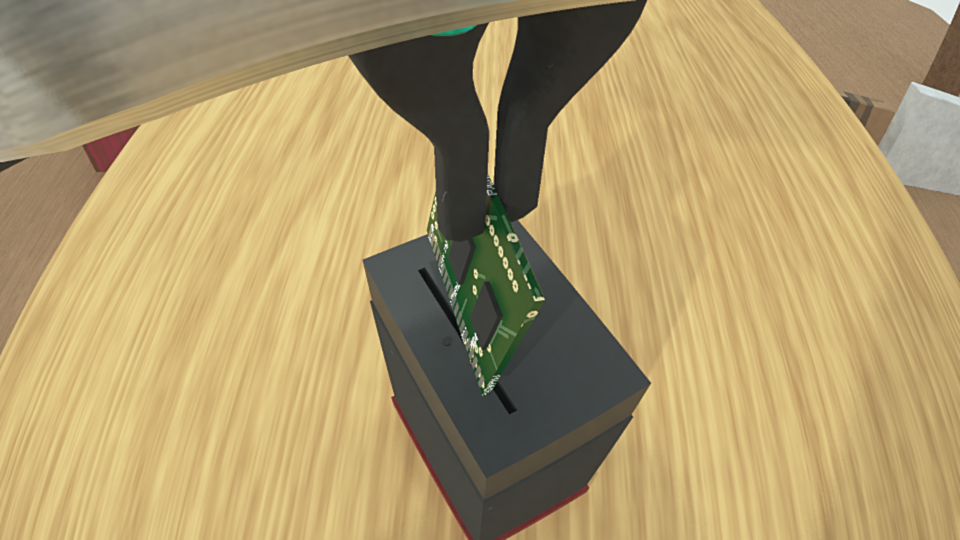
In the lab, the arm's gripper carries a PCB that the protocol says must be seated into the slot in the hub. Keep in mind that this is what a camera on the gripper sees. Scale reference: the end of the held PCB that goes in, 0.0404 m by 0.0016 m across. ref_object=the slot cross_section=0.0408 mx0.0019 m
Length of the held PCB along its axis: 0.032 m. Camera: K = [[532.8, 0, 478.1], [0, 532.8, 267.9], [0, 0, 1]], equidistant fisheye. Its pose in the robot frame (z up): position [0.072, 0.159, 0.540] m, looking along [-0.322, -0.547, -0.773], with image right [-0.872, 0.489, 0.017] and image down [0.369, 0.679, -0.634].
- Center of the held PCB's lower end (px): (454, 305)
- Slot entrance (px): (463, 334)
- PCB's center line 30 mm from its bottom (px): (490, 203)
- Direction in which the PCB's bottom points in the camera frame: [-0.22, 0.60, 0.77]
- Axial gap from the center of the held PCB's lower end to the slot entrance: 6.4 mm
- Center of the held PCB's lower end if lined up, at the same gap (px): (462, 317)
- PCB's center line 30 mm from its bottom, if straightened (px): (451, 196)
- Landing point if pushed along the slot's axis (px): (455, 323)
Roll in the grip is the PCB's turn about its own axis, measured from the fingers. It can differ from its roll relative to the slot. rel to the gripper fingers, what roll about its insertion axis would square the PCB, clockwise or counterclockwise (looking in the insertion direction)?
counterclockwise
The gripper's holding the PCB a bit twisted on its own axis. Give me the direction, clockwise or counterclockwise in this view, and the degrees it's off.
Clockwise, 11°
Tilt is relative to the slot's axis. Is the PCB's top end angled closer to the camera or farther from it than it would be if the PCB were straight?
It's angled closer to the camera.
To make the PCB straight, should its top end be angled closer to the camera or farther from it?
It should be angled farther from the camera.
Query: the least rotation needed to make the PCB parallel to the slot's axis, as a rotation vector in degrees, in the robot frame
[7, 10, 0]
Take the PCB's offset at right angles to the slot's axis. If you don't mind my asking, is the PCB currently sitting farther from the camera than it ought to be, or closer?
farther
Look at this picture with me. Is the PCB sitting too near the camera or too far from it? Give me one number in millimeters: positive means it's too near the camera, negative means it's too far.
-3.0 mm
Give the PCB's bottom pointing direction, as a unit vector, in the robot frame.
[0.17, -0.12, -0.98]
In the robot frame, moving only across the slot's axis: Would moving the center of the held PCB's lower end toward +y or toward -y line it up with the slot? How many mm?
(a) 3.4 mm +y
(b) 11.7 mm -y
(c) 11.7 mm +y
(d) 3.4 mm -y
a
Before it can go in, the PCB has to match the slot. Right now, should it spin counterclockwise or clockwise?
counterclockwise
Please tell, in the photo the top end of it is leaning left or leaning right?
right
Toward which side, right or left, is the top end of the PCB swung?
right
